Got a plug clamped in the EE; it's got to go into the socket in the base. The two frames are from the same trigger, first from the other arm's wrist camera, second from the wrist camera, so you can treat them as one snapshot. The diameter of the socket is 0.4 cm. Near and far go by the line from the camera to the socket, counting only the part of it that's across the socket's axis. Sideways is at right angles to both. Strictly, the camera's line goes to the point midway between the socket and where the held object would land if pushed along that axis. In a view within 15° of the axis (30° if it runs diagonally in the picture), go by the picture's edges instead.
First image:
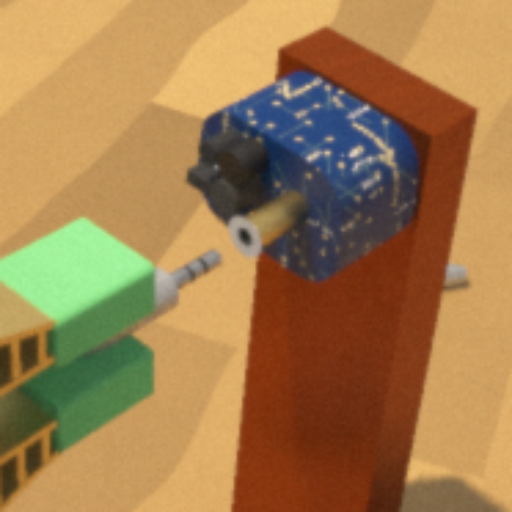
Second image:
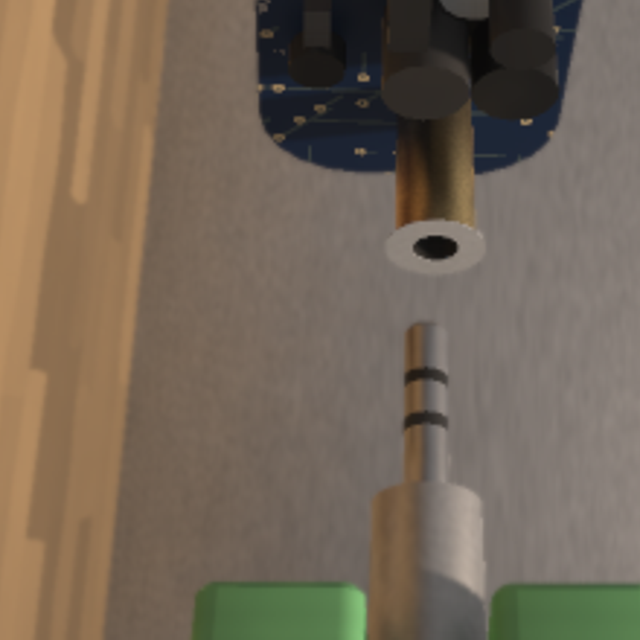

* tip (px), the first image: [217, 256]
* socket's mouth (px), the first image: [245, 237]
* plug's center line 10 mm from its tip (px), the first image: [179, 278]
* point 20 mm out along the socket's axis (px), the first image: [169, 281]
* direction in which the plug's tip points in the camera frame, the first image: [0.68, -0.34, 0.65]
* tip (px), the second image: [425, 328]
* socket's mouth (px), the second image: [435, 247]
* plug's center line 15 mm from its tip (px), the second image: [426, 518]
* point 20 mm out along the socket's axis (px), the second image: [438, 485]
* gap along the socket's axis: 7.4 mm
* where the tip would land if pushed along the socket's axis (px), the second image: [425, 247]
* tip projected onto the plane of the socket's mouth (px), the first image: [244, 240]
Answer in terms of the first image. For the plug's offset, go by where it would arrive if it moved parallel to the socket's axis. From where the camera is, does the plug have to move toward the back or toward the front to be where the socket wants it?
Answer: front
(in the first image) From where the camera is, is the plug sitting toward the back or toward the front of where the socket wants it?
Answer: back
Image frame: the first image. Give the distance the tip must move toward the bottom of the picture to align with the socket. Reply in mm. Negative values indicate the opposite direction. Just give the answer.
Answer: -0.5
